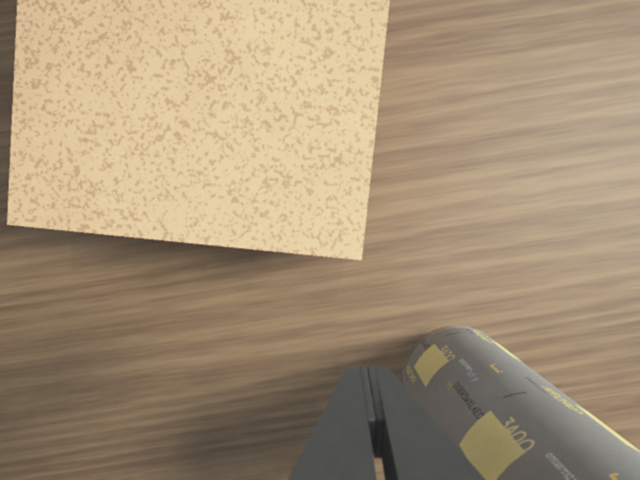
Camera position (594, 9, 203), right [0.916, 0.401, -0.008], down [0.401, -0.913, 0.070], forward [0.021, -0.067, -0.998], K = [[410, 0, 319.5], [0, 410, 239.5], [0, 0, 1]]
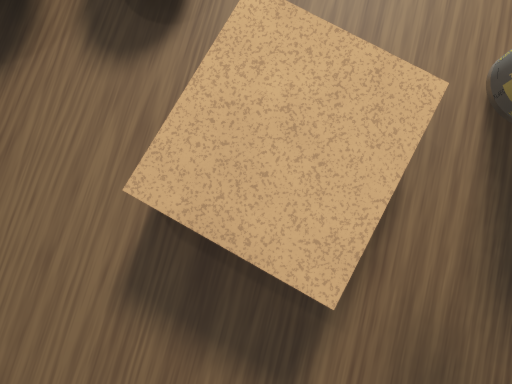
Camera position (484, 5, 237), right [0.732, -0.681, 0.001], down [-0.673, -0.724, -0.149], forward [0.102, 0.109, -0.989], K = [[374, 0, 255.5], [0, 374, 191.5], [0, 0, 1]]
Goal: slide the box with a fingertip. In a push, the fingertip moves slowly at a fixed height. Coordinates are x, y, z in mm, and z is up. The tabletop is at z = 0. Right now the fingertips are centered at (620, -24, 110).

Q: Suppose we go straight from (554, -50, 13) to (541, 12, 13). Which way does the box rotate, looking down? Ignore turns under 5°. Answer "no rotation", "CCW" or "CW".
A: no rotation
